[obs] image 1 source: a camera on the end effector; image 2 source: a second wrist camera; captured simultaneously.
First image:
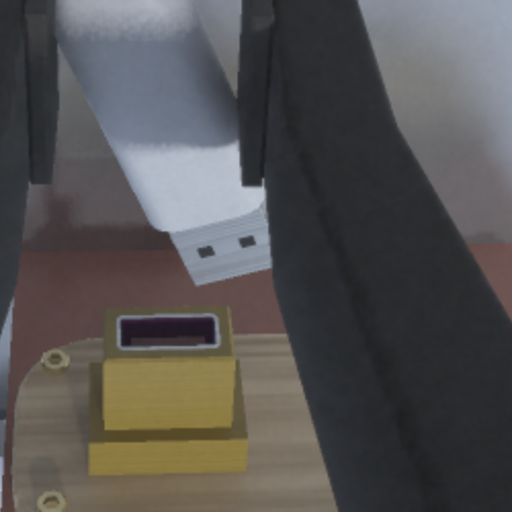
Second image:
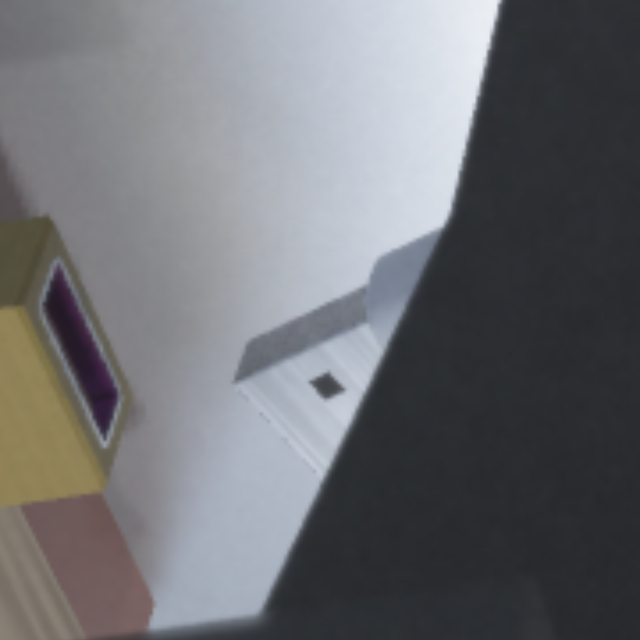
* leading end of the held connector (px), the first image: [239, 262]
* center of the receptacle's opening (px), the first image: [168, 331]
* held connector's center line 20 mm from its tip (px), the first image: [188, 153]
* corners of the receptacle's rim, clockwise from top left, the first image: [120, 318], [214, 316], [216, 345], [120, 347]
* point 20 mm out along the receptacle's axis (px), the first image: [170, 217]
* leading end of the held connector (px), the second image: [291, 419]
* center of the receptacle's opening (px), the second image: [81, 352]
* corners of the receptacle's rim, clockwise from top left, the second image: [57, 260], [119, 394], [104, 443], [40, 308]
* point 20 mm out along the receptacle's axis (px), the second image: [366, 307]
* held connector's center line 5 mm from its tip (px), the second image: [349, 393]
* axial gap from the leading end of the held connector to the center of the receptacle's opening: 12.0 mm
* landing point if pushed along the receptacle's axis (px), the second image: [125, 445]
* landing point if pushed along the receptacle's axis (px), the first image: [235, 329]

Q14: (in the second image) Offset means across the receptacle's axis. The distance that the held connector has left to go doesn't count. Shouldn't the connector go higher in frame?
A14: Yes

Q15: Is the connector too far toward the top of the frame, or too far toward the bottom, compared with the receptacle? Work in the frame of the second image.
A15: Too far toward the bottom

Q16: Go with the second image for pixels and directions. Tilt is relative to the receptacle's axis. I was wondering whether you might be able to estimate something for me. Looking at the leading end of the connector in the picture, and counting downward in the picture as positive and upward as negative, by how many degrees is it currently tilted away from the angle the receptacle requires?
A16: +14°

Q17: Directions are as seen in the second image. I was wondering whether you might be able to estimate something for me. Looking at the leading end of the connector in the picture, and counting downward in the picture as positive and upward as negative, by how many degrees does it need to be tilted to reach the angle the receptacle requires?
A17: -14°

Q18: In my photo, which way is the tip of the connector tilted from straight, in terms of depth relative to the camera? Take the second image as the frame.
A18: Away from the camera

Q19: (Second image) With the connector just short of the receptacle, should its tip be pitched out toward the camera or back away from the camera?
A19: Out toward the camera

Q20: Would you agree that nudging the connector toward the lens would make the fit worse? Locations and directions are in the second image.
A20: No

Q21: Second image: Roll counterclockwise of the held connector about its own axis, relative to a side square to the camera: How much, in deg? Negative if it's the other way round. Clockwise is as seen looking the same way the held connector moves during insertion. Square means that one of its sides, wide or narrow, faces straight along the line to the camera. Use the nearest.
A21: 32
